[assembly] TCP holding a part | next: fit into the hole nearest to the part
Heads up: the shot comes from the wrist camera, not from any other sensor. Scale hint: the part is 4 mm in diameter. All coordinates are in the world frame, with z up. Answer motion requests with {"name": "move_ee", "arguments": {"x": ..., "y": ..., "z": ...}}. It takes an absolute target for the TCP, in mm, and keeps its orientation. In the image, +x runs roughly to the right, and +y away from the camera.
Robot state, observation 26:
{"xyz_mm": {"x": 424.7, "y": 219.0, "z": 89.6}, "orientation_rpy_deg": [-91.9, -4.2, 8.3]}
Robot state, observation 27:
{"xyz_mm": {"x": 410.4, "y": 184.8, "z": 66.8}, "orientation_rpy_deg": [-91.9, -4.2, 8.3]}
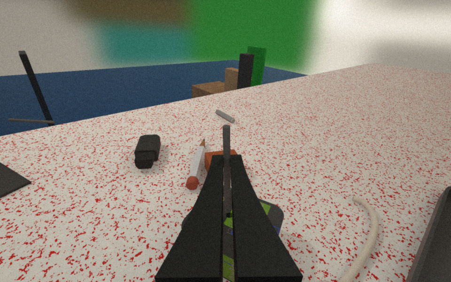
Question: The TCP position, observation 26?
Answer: {"x": 424.7, "y": 219.0, "z": 89.6}
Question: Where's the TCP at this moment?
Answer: {"x": 410.4, "y": 184.8, "z": 66.8}
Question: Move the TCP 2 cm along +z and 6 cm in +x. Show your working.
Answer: Now at {"x": 410.4, "y": 184.8, "z": 66.8}
Move by {"x": 60.0, "y": 0.0, "z": 20.0}
x: 410.4 + 60.0 = 470.4
y: 184.8 + 0.0 = 184.8
z: 66.8 + 20.0 = 86.8
=> {"name": "move_ee", "arguments": {"x": 470.4, "y": 184.8, "z": 86.8}}
